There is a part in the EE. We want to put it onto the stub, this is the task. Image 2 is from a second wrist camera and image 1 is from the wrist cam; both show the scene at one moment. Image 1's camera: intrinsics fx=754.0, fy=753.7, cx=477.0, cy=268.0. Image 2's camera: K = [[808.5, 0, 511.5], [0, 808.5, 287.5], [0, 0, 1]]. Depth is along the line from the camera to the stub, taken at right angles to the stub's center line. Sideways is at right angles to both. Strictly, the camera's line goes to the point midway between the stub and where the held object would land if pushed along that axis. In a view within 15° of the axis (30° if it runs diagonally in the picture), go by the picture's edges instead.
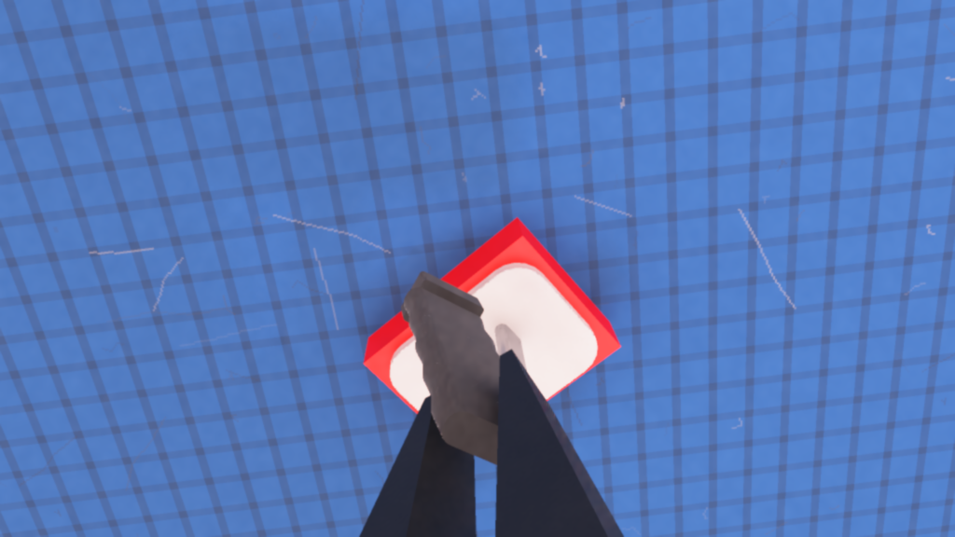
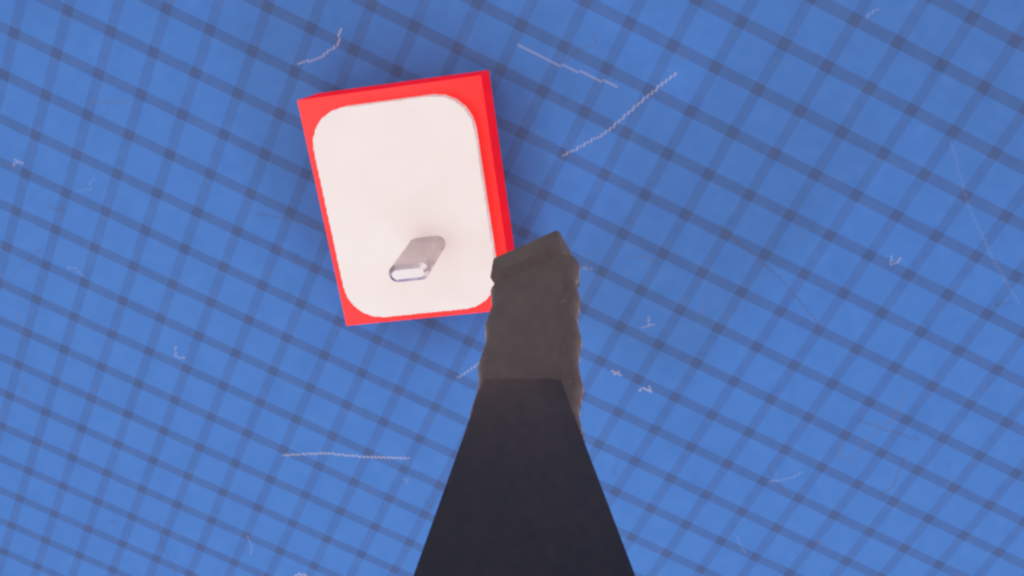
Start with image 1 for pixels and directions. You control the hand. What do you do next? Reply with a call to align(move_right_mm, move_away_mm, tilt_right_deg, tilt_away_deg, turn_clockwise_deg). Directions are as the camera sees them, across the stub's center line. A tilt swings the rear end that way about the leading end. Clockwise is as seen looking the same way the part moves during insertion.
align(17.7, 25.0, -8, 6, 19)

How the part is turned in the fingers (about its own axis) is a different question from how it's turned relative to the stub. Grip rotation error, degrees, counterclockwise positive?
+27.3°

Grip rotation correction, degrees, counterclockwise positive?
-27.3°
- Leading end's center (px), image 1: [439, 303]
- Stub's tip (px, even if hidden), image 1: [515, 378]
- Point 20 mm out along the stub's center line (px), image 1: [522, 421]
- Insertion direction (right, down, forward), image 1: [-0.04, -0.38, 0.92]
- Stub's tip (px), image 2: [407, 273]
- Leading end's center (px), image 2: [536, 264]
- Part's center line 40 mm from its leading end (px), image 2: [528, 364]
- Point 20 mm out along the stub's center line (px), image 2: [388, 303]
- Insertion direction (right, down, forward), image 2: [0.09, -0.33, 0.94]
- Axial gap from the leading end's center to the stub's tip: 2.2 mm
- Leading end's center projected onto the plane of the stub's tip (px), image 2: [536, 261]
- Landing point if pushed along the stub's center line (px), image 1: [439, 300]

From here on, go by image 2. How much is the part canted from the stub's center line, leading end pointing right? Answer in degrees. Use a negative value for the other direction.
-5.4

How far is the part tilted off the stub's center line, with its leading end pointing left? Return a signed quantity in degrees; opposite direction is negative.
+5.4
